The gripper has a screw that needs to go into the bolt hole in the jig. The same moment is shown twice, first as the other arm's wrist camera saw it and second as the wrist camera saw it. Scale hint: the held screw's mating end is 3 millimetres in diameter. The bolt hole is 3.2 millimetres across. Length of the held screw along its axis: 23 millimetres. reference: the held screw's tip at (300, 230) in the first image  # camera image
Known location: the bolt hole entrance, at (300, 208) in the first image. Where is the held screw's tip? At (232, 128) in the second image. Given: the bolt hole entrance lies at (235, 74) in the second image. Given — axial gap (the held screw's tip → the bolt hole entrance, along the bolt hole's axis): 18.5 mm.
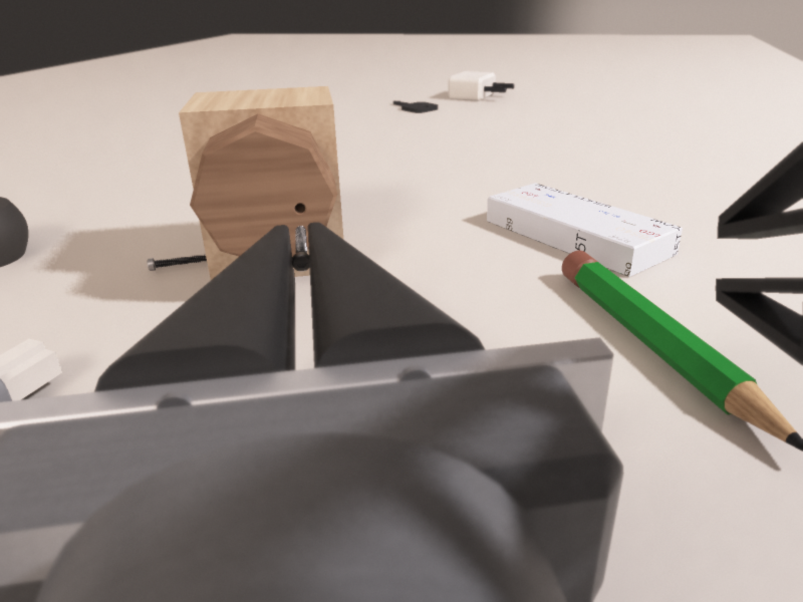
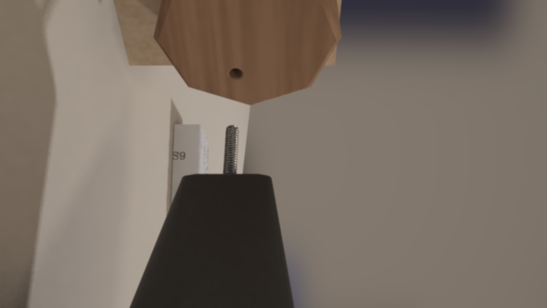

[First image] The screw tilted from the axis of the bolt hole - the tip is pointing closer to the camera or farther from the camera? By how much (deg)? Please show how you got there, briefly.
Tip at (300, 230)
20 mm back along its center line: (301, 259)
If it were straight, that would be at (301, 259)
The difference has a component of 0.5 px closer to the camera
At about 3.65 px/mm, that's 0.5 / 3.65 = 0.1 mm
Its tail end leans asin(0.1 / 20) = 0° that way
Answer: 0°

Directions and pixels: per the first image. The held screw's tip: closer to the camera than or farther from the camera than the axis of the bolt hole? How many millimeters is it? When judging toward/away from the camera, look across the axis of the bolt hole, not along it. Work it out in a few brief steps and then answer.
The first image: tip at (300, 230), bolt hole at (300, 208)
The second image: tip at (232, 128), bolt hole at (235, 74)
Let g be the gap along the axis, d the offset away from the first image's camera, and s the offset to the right in the first image
s ≈ 0.1 mm
In the first image it looks 6.0 mm out along the axis: 0.33 g + 0.94 d = 6.0
In the second image it looks 12.2 mm out along the axis: 0.66 g + 0.01 d + 0.75 s = 12.2
Solving: g = 18.4 mm, d = -0.1 mm
Answer: Closer, 0.1 mm
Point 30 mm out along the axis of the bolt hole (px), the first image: (300, 246)
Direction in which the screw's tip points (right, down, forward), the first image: [-0.16, -0.45, 0.88]
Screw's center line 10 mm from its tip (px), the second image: (230, 162)
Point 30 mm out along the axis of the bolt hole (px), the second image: (229, 168)
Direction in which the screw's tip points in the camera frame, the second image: [-0.01, -0.75, 0.66]
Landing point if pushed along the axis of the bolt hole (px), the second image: (235, 74)
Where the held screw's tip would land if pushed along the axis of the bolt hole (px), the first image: (300, 208)
